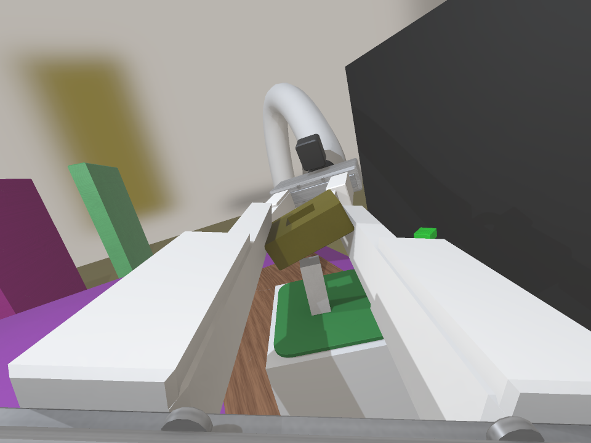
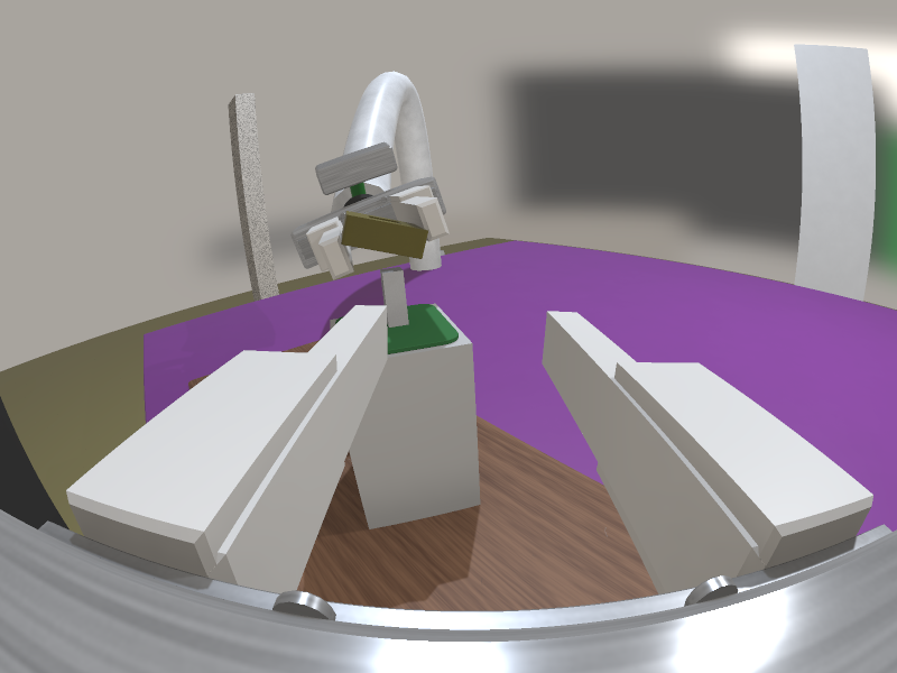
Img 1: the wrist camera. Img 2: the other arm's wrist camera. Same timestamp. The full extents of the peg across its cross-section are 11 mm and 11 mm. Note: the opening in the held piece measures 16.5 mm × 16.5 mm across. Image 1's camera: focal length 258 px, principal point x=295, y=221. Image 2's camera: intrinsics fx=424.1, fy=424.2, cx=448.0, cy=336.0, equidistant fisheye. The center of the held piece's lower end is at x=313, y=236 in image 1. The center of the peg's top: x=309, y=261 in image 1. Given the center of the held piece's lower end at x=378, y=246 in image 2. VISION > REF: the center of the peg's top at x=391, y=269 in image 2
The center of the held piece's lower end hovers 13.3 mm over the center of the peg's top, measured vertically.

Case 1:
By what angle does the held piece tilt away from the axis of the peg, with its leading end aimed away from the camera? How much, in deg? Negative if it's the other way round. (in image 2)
-1.2
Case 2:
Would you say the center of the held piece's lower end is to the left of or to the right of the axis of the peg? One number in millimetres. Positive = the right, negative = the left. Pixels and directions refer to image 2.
-5
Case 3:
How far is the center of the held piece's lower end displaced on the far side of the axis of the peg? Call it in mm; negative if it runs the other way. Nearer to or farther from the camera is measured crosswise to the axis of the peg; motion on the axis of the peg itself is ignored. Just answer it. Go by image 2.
0
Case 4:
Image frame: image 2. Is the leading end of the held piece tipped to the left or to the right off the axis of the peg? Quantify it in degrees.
17.9° left
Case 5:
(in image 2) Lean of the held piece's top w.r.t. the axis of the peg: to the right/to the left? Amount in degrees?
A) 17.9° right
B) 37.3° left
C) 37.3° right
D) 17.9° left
A
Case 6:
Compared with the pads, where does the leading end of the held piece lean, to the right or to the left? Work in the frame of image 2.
left
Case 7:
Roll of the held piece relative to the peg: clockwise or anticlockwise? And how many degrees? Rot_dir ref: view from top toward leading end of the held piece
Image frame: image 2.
1.3° clockwise
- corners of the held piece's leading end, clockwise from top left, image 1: x=283, y=242, x=341, y=209, x=356, y=229, x=278, y=272
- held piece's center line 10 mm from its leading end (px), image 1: x=304, y=221
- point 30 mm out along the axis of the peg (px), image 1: x=297, y=209
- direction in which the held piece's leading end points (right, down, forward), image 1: [0.51, 0.83, 0.23]
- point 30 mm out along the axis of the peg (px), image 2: x=385, y=213
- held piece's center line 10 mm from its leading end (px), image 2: x=382, y=227
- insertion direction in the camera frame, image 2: [0.07, 0.93, 0.36]
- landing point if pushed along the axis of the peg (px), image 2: x=381, y=271
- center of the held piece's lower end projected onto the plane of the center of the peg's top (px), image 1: x=318, y=259
